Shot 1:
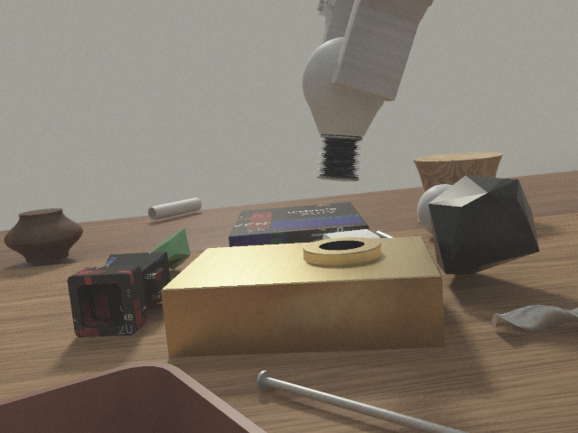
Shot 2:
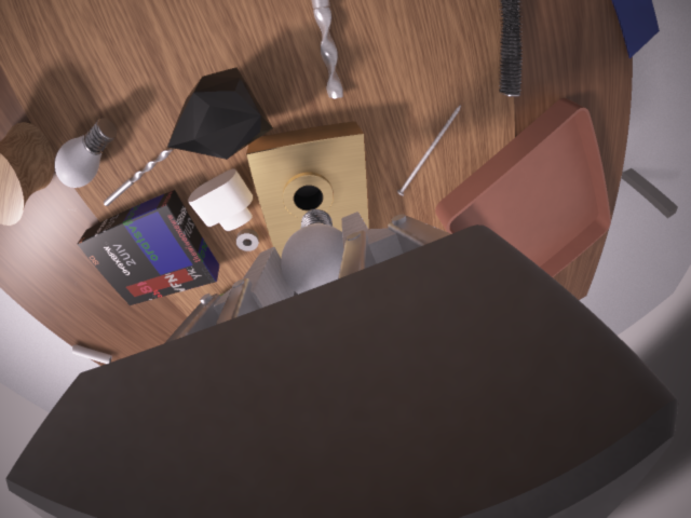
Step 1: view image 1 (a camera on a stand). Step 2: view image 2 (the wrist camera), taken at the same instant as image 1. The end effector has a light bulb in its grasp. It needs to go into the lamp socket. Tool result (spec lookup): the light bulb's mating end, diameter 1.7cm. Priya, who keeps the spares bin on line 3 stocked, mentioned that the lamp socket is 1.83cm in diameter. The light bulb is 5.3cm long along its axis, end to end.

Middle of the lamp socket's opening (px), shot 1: [341, 245]
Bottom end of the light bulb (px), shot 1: [337, 179]
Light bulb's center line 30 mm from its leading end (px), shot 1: [344, 100]
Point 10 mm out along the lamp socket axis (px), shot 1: [340, 220]
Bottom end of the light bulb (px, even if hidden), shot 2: [316, 222]
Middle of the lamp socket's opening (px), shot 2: [308, 198]
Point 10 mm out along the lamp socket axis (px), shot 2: [309, 207]
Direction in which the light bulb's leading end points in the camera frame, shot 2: [-0.10, -0.56, 0.83]
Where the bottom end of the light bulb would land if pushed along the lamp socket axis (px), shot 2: [312, 197]
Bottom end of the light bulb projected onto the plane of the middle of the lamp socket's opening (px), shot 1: [342, 246]
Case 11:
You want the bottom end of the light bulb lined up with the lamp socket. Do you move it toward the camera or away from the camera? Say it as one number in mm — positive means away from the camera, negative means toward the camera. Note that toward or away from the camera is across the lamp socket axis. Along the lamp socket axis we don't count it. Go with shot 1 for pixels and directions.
+2.6
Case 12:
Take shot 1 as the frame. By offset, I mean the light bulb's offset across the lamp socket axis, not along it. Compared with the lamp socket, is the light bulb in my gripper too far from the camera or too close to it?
It's too close to the camera.
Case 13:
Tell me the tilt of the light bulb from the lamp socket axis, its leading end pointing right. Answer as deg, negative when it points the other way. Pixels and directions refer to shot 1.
-8
